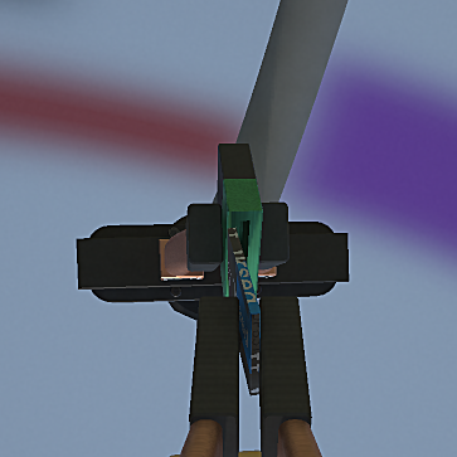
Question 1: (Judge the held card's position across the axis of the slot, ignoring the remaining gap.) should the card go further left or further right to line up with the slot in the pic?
further right

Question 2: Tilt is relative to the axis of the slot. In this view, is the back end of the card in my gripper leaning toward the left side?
No

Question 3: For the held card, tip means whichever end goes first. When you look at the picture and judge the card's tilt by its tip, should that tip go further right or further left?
The tip should go further right.

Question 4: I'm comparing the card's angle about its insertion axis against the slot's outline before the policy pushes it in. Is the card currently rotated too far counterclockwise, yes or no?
Yes.

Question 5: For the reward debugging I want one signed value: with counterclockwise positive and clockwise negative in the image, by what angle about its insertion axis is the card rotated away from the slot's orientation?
2.1°

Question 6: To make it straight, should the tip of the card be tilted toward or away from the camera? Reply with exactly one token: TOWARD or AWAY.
TOWARD

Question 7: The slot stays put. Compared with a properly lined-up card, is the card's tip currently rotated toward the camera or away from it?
The tip is rotated 2.4° away from the camera.

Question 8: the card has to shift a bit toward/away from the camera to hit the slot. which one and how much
away, 0.9 mm

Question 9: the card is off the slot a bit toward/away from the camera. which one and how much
toward, 0.9 mm

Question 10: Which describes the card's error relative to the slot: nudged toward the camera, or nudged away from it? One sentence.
It's nudged toward the camera.
